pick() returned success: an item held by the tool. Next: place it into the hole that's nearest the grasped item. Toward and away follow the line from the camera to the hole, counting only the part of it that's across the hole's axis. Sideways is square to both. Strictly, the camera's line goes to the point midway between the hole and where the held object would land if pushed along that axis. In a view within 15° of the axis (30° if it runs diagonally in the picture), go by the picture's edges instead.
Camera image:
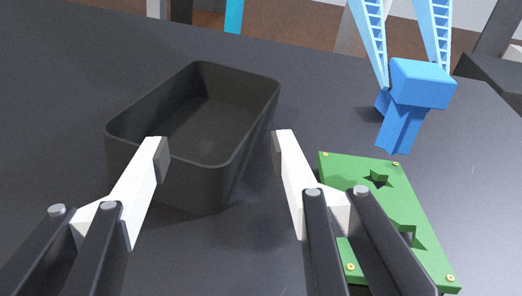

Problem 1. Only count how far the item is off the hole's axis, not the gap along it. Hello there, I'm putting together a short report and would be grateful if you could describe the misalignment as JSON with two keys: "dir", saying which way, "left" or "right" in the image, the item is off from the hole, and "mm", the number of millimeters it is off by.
{"dir": "left", "mm": 1}
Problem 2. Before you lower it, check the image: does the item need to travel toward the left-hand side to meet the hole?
No
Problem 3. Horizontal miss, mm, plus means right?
-1 mm
